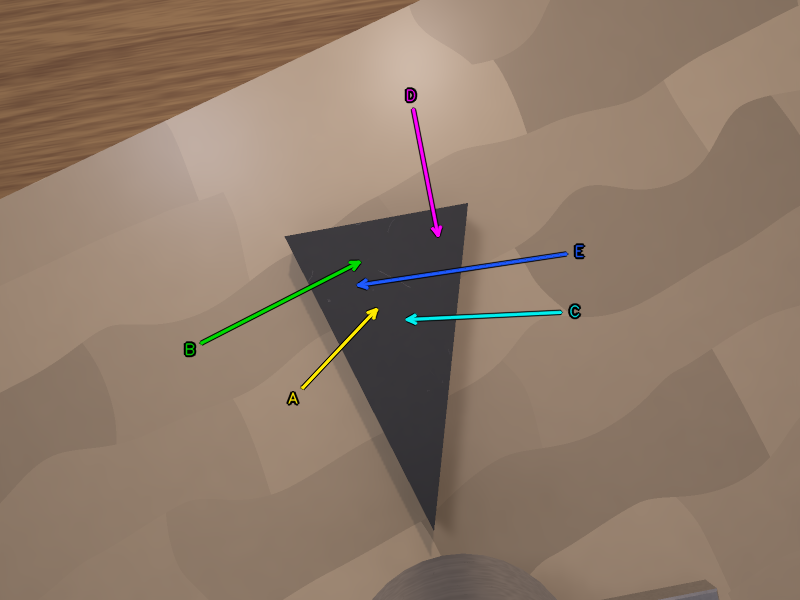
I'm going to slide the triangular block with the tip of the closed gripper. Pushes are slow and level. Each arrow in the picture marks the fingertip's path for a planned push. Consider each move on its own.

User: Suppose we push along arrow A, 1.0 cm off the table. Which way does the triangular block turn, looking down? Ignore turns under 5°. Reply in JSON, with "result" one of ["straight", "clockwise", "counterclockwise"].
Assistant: {"result": "clockwise"}

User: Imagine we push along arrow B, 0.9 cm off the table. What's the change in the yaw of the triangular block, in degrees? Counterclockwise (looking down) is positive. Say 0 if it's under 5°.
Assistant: -31
